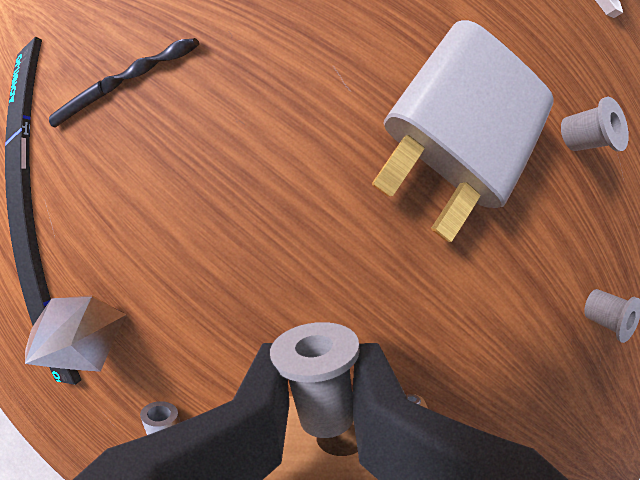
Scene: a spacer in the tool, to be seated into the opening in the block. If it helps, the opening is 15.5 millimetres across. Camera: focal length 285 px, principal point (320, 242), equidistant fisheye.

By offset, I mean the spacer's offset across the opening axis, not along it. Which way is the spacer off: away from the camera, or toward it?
toward
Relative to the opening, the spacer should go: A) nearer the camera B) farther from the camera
B
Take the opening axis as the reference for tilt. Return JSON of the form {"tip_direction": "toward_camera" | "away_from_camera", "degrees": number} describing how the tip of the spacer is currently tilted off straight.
{"tip_direction": "away_from_camera", "degrees": 8}
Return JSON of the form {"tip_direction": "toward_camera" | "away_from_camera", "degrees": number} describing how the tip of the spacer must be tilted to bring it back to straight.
{"tip_direction": "toward_camera", "degrees": 8}
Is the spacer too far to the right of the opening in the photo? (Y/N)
N
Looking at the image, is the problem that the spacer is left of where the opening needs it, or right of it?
It's left of it.
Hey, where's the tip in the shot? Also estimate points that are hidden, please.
(326, 417)
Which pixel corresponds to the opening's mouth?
(341, 438)
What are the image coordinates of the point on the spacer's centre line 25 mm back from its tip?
(314, 348)
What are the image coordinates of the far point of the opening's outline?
(341, 422)
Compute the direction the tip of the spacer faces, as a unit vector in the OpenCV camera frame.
[0.13, 0.96, 0.26]
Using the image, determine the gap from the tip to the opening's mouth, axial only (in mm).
14 mm
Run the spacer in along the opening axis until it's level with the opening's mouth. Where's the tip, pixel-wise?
(325, 447)
